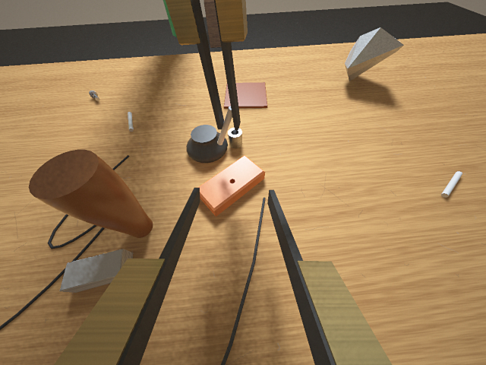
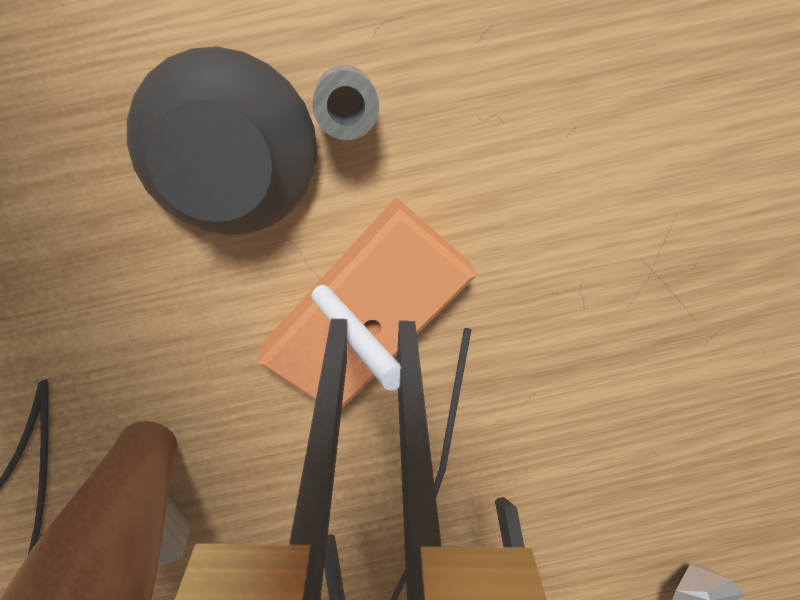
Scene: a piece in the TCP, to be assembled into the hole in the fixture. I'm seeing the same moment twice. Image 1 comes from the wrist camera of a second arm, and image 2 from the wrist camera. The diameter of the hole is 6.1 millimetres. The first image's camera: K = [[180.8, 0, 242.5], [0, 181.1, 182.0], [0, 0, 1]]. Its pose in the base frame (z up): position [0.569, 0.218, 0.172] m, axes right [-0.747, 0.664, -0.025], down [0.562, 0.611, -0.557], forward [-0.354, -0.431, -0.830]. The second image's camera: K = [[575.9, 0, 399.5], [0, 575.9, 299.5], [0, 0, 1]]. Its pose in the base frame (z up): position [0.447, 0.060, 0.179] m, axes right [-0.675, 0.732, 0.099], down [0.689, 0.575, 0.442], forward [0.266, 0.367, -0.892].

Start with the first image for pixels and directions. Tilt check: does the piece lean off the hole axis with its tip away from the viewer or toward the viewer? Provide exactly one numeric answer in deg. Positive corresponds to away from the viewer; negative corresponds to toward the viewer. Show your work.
Tip at (219, 143)
30 mm back along its center line: (227, 120)
If it were straight, that would be at (215, 117)
The difference has a component of 2.2 px toward the viewer
At about 0.72 px/mm, that's 2.2 / 0.72 = 3.1 mm
Its tail end leans asin(3.1 / 30) = 6° that way, so its tip points away from the viewer
=> 6

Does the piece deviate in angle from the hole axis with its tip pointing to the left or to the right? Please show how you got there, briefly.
Tip at (219, 143)
30 mm back along its center line: (227, 120)
If it were straight, that would be at (215, 117)
The difference has a component of 11.8 px to the right
At about 1.14 px/mm, that's 11.8 / 1.14 = 10.4 mm
Its tail end leans asin(10.4 / 30) = 20° that way, so its tip points to the left
=> Left

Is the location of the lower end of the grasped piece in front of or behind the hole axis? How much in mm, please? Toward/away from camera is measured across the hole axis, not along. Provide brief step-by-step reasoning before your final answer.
The first image: tip at (219, 143), hole at (232, 181)
The second image: tip at (321, 294), hole at (372, 327)
Let g be the gap along the axis, d the offset away from the first image's camera, and s the offset to the right in the first image
s ≈ -6.6 mm
In the first image it looks 39.9 mm out along the axis: 0.57 g + 0.82 d + 0.02 s = 39.9
In the second image it looks -10.1 mm out along the axis: 0.49 g - 0.86 d - 0.17 s = -10.1
Solving: g = 28.3 mm, d = 29.2 mm
=> Behind, 29.2 mm
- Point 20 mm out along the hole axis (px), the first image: (230, 169)
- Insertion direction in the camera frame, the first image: [0.03, 0.56, 0.83]
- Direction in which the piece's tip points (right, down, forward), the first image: [-0.33, 0.49, 0.81]
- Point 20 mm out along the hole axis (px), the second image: (375, 360)
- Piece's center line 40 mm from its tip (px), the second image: (388, 371)
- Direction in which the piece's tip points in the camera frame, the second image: [-0.45, -0.40, 0.80]
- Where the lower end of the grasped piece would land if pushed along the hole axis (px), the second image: (323, 254)
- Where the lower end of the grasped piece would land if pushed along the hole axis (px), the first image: (223, 161)
